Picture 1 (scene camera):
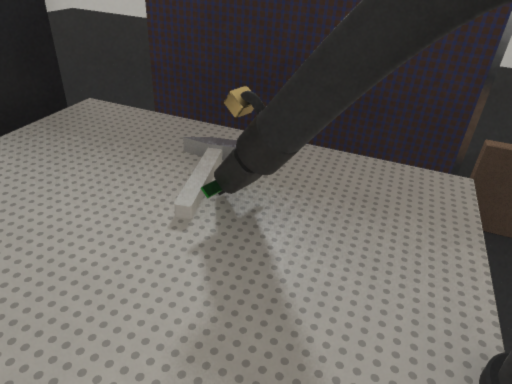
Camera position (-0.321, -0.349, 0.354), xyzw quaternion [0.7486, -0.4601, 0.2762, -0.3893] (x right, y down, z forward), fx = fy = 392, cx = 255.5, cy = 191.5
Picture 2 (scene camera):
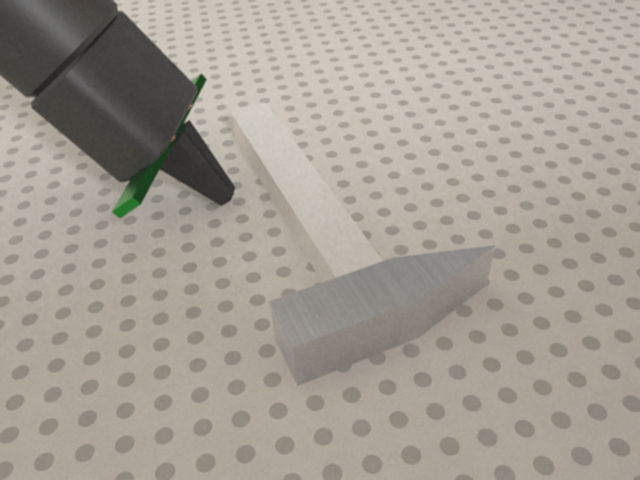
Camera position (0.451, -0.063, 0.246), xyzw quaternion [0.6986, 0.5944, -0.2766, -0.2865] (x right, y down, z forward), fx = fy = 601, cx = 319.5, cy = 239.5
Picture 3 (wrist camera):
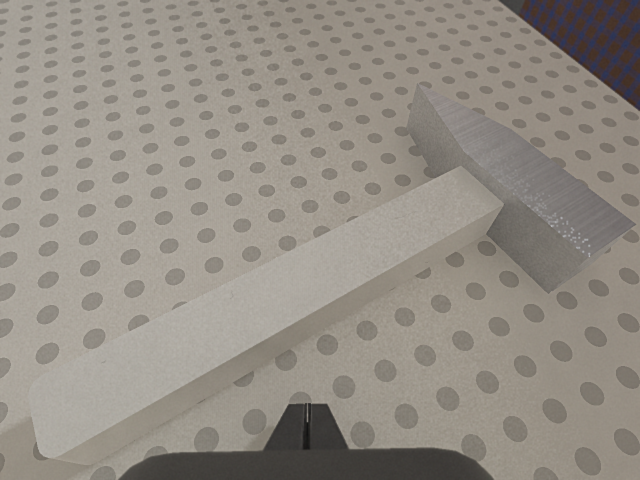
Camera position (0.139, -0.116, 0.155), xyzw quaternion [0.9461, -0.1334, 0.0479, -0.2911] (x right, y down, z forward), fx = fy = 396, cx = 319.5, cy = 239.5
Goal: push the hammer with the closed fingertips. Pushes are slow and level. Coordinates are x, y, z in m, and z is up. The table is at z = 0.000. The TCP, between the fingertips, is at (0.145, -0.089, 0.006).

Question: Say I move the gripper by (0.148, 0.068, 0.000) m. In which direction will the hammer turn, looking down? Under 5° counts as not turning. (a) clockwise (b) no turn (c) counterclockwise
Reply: c
